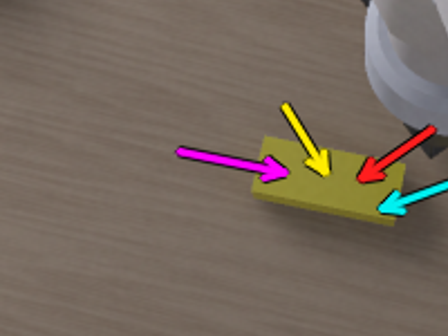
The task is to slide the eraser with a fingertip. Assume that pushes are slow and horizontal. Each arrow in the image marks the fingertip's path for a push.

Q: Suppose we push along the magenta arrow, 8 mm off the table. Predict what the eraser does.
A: It slides along with almost no turn.
